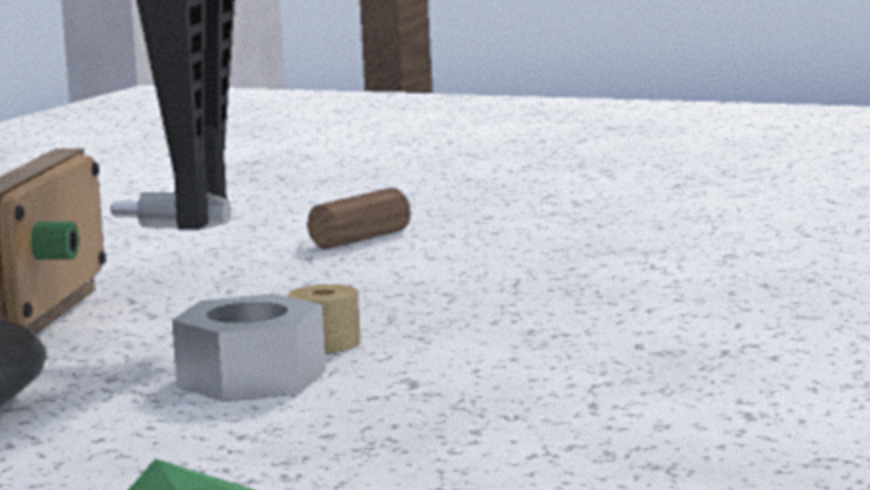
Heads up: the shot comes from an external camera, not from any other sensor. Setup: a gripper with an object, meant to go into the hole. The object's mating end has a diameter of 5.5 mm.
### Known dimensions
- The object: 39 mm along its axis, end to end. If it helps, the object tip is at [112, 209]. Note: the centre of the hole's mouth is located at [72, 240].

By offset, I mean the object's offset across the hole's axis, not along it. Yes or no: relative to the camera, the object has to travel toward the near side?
Yes
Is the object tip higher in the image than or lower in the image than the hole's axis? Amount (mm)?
higher, 10 mm
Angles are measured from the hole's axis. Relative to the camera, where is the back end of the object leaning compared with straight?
Toward the camera
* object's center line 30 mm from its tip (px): [199, 211]
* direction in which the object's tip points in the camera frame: [-0.92, 0.00, 0.39]
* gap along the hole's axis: 12 mm
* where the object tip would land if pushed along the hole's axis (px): [77, 209]
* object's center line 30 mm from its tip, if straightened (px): [202, 208]
